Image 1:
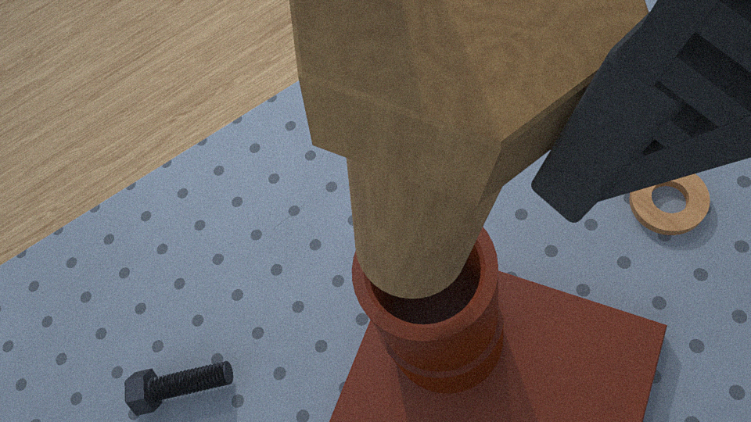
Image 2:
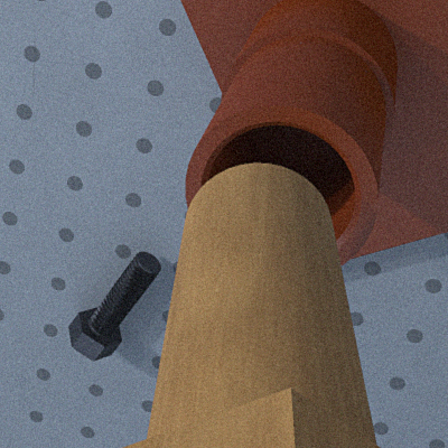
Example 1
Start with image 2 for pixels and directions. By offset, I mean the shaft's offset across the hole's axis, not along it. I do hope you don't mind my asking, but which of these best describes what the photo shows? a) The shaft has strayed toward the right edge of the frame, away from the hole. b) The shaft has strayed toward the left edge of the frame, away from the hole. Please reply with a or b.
b
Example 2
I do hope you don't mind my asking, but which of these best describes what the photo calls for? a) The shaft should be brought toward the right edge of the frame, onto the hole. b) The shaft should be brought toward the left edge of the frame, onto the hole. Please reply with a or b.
a
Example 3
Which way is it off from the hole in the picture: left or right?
Left
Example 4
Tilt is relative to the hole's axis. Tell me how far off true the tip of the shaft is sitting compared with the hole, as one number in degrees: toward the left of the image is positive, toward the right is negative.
8°
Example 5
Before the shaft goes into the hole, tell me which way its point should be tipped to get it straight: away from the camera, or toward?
Toward
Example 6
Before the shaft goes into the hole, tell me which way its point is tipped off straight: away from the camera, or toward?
Away
